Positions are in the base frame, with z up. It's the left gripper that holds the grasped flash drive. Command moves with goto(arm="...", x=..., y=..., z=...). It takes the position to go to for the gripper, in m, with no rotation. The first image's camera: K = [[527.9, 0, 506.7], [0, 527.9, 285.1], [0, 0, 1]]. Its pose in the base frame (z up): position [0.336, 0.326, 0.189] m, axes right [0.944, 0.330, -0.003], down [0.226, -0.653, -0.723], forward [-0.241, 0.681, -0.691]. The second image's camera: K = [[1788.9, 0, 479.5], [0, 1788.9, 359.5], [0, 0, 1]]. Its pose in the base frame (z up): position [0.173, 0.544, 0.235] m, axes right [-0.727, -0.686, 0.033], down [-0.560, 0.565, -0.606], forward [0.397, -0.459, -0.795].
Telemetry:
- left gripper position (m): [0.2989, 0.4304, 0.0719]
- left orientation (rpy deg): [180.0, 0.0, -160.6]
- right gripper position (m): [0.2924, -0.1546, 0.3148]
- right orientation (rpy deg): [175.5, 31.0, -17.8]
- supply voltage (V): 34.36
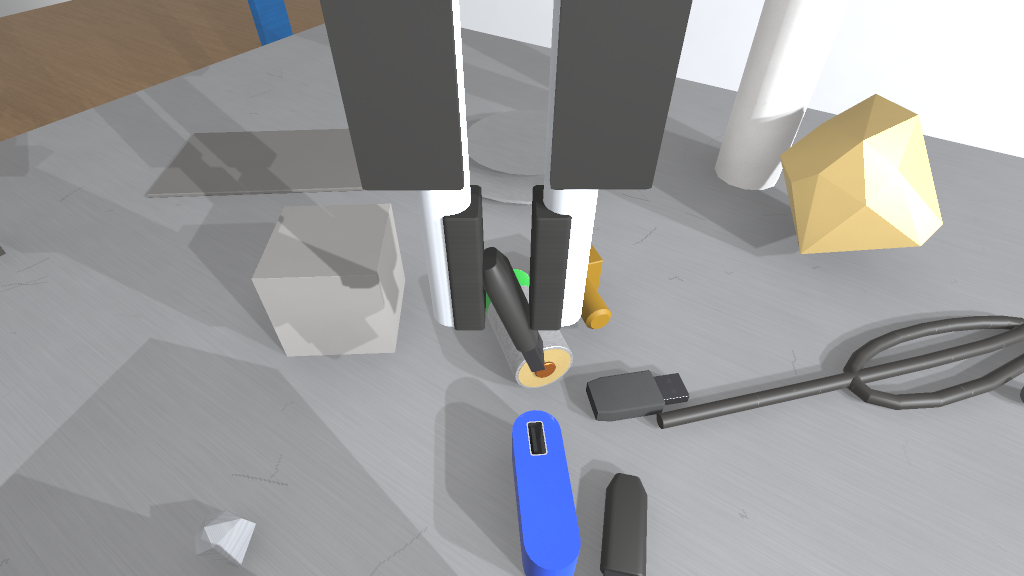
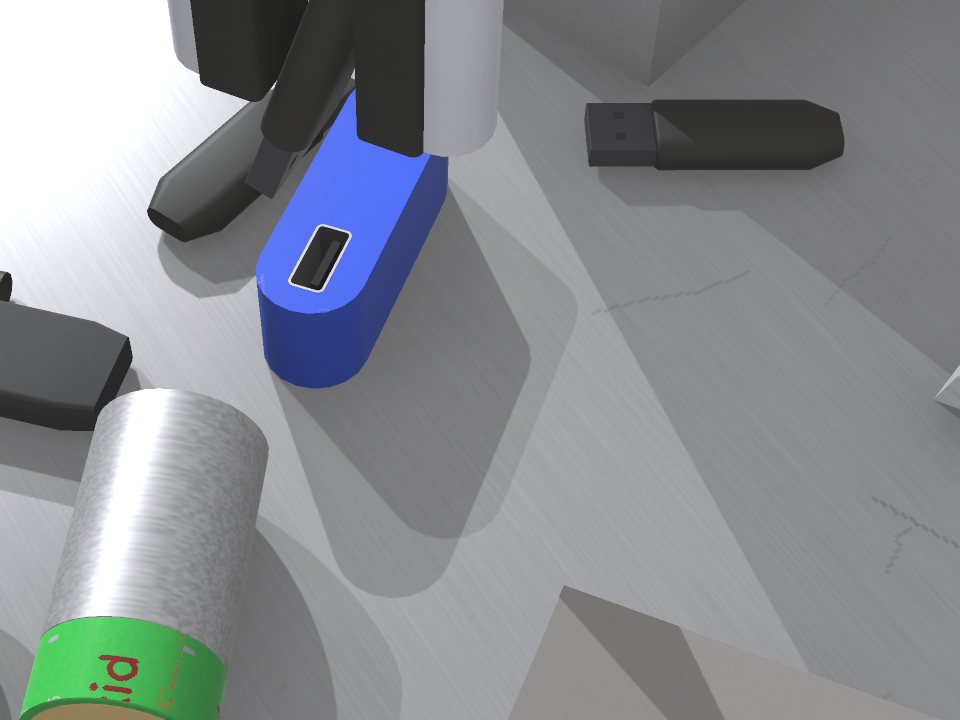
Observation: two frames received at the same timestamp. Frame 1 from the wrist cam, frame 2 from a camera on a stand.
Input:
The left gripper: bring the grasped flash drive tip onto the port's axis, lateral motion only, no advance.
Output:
goto(arm="left", x=0.3030, y=0.4201, z=0.0719)
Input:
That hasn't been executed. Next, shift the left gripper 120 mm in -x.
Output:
goto(arm="left", x=0.1789, y=0.4304, z=0.0719)
